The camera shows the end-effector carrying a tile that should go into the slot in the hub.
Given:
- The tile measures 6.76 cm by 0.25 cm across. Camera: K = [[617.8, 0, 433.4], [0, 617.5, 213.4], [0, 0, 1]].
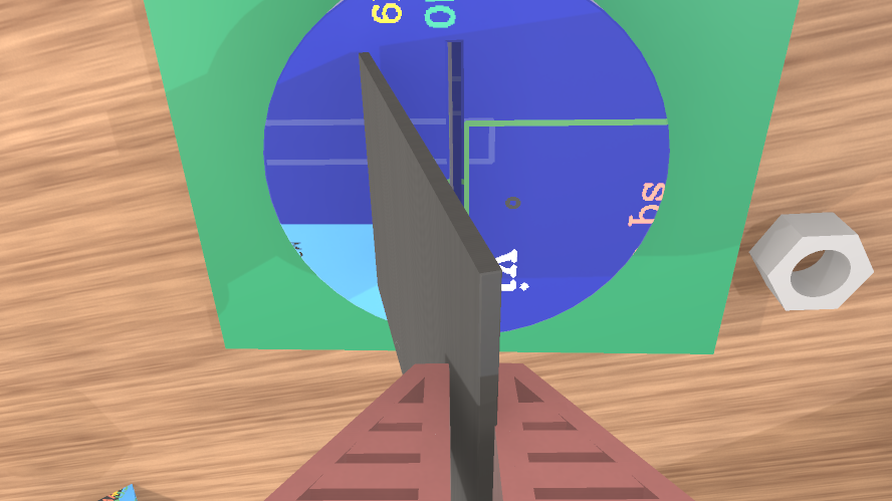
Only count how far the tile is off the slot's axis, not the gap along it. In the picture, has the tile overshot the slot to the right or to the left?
It has overshot to the left.
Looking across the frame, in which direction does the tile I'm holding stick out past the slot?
To the left.
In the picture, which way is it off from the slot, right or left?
left
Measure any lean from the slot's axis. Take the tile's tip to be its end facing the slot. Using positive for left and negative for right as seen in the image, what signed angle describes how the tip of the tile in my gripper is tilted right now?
16.0°
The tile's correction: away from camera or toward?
Toward the camera.
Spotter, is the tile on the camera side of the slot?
No
